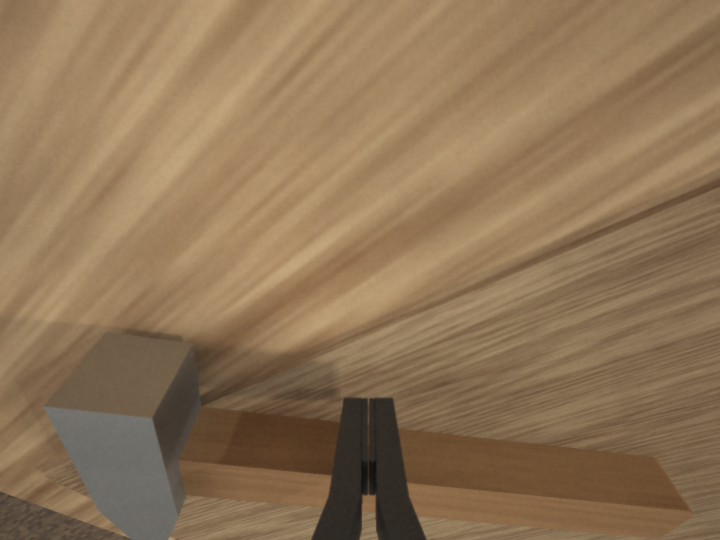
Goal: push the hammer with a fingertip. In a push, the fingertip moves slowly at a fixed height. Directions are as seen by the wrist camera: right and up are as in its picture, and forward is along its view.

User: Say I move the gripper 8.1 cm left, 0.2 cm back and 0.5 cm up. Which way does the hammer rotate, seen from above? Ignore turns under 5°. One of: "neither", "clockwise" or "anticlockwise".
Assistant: anticlockwise

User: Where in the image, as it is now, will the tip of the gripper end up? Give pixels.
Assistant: [82, 402]

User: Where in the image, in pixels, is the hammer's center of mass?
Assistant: [183, 452]

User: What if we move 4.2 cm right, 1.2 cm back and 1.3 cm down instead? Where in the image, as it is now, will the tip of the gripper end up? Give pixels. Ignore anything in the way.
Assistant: [533, 487]

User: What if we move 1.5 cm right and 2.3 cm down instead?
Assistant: [419, 498]
